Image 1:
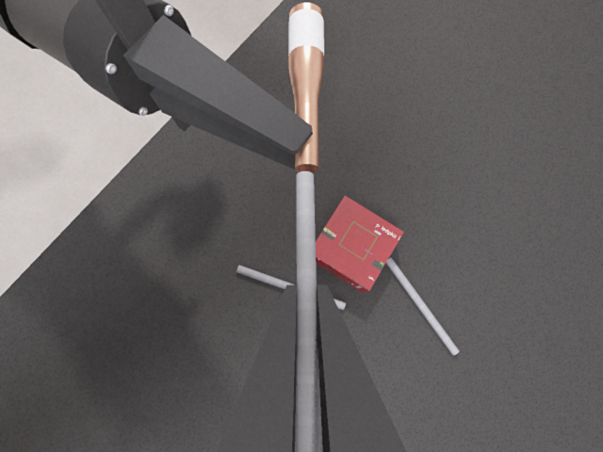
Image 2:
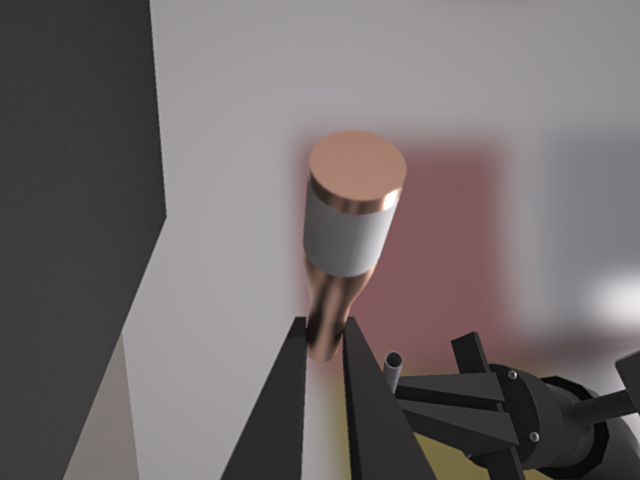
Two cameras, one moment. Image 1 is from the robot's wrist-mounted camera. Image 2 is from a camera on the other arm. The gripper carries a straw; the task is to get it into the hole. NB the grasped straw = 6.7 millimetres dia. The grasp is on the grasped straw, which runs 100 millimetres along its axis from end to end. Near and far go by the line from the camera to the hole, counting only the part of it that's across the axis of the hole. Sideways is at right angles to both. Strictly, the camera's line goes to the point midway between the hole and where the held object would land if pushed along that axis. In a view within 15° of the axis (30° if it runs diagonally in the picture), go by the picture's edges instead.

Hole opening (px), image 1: (307,169)
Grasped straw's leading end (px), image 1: (304,176)
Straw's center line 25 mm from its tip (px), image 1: (305,236)
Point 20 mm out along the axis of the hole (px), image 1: (307,210)
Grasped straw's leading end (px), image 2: (393,359)
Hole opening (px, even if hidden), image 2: (321,345)
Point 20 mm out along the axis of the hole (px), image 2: (317,366)
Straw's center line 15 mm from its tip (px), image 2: (391,372)
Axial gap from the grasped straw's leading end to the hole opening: 16 mm
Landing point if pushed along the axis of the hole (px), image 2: (403,343)
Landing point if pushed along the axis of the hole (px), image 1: (304,138)
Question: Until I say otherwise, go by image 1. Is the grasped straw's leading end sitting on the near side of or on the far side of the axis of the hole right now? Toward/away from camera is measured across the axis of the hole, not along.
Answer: Near side
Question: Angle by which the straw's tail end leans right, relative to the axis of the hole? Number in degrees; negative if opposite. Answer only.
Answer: +1
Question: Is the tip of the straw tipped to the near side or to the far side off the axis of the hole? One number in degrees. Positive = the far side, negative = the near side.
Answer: +8
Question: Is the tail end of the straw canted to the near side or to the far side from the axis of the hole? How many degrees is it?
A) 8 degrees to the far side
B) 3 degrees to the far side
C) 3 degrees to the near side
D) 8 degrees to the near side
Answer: D
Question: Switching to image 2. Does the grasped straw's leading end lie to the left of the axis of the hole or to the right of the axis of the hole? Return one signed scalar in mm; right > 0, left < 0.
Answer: +25
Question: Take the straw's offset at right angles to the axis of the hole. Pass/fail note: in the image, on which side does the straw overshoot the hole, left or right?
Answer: Right
